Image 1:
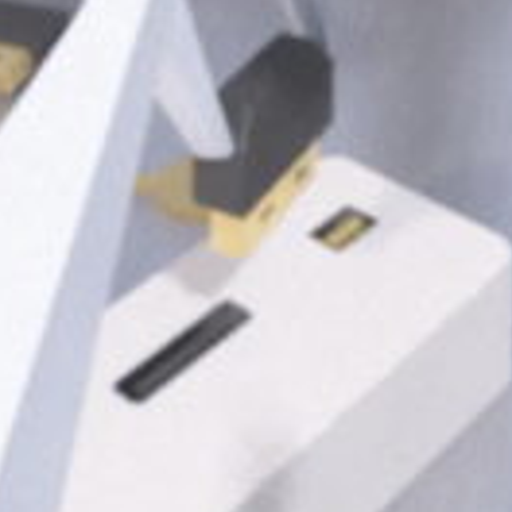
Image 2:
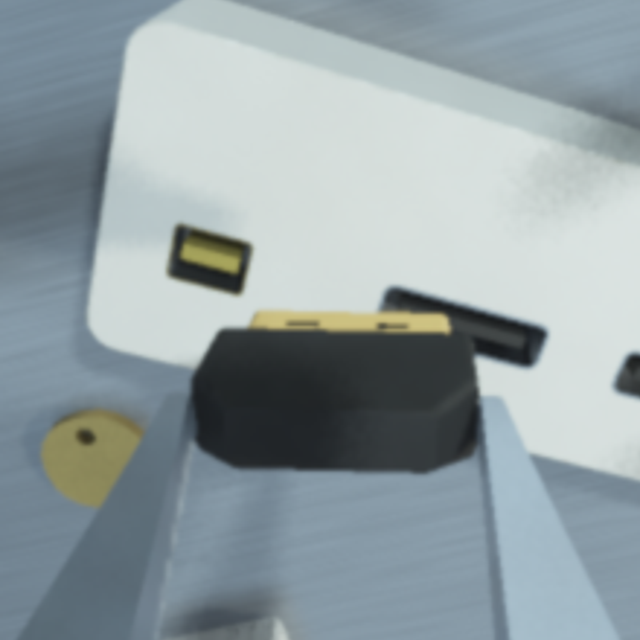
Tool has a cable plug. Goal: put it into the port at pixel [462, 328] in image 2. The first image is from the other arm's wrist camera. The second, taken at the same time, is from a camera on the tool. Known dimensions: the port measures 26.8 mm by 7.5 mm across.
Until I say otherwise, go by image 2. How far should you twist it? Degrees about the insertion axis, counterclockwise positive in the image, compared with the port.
-16

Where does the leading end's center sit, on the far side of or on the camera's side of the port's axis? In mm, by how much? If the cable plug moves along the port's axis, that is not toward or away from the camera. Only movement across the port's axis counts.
9.8 mm to the camera's side

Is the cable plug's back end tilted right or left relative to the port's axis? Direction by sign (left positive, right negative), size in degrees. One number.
2

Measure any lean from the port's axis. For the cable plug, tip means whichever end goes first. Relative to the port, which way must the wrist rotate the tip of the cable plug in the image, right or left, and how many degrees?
Left, 2 degrees

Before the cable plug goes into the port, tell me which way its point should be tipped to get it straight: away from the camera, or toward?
Toward
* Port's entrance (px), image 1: [184, 350]
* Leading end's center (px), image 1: [266, 210]
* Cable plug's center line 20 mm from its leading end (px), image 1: [266, 120]
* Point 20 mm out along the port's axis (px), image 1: [171, 265]
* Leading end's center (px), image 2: [350, 335]
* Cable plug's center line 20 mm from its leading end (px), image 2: [338, 397]
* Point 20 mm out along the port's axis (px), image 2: [472, 387]
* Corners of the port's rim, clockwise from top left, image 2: [388, 285], [549, 329], [533, 369], [375, 327]
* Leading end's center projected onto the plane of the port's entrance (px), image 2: [354, 277]
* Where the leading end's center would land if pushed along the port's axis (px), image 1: [275, 298]

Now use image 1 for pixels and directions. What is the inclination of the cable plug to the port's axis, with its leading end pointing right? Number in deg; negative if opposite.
-5

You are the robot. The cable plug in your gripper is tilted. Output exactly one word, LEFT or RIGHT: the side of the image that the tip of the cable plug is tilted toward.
LEFT

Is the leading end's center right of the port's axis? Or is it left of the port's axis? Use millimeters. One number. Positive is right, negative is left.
17.0

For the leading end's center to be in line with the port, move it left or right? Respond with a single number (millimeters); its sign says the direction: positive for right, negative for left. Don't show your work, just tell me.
-17.0
